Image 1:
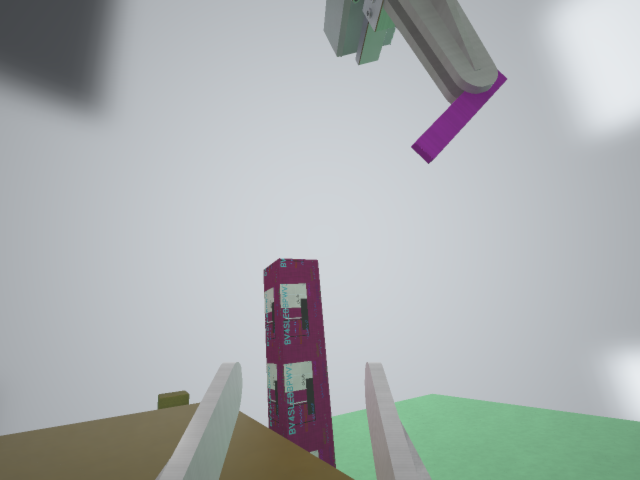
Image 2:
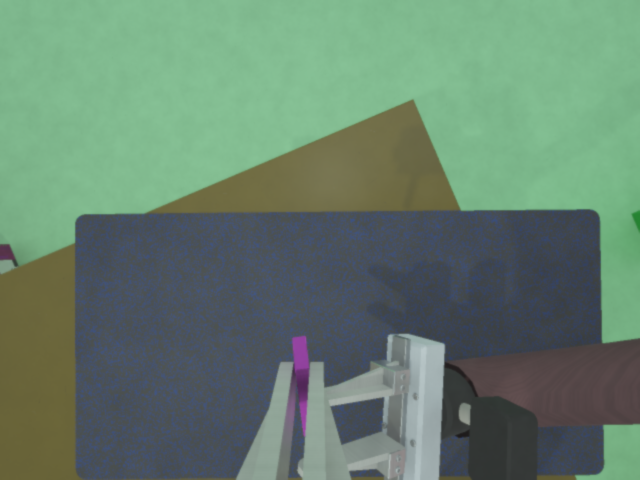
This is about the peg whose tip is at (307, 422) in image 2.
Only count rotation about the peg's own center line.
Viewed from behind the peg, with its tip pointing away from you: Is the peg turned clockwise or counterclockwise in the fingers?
counterclockwise
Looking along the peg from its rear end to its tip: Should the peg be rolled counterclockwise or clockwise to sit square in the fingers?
clockwise
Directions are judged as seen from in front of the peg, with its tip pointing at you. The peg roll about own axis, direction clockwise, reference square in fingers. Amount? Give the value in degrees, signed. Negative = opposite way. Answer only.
8
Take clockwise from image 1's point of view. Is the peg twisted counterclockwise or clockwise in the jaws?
clockwise
